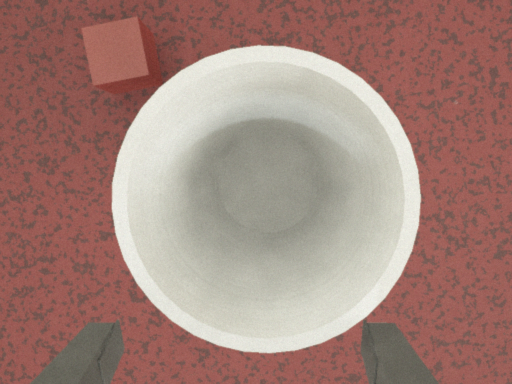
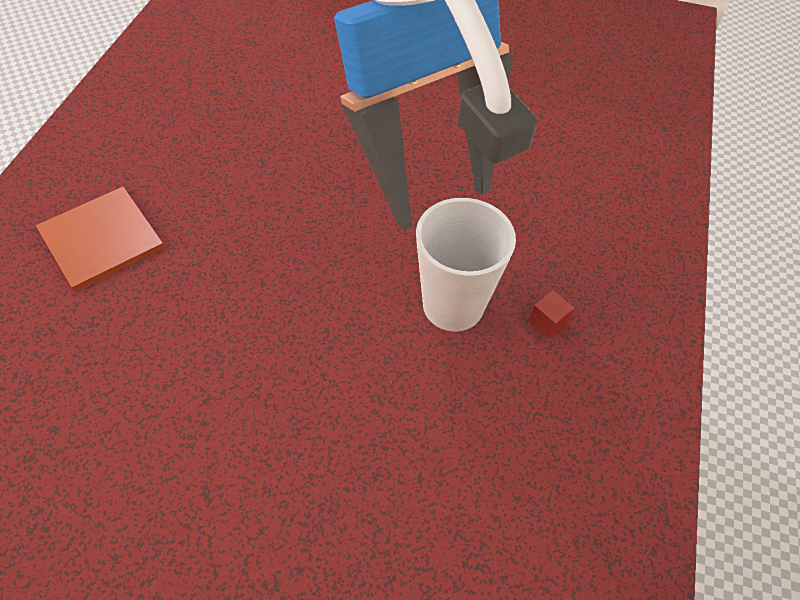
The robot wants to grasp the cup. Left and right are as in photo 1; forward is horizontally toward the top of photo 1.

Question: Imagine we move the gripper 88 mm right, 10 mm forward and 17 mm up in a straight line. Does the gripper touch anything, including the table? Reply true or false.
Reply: true
